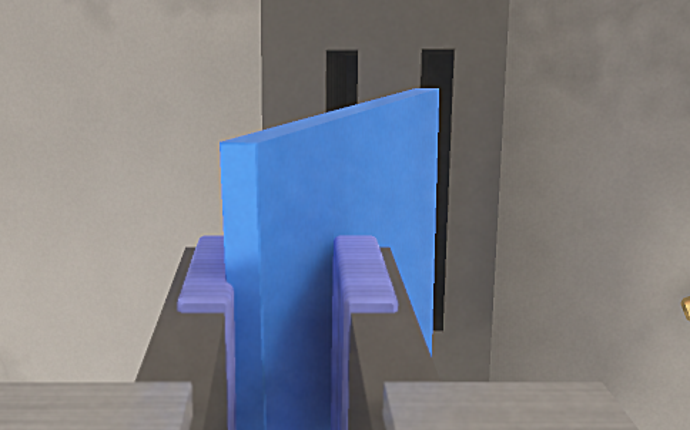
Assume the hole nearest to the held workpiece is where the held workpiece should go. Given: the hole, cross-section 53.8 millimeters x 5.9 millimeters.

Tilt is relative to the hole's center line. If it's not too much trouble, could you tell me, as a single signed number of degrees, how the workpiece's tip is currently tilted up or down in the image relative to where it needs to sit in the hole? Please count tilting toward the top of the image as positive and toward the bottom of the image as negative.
+4°

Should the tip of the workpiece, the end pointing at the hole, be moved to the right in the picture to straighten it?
No

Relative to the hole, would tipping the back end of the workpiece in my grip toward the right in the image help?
Yes

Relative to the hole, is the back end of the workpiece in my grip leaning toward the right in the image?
No

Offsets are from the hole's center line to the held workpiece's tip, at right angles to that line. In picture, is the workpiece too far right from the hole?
No

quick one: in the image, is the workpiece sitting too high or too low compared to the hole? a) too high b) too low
b
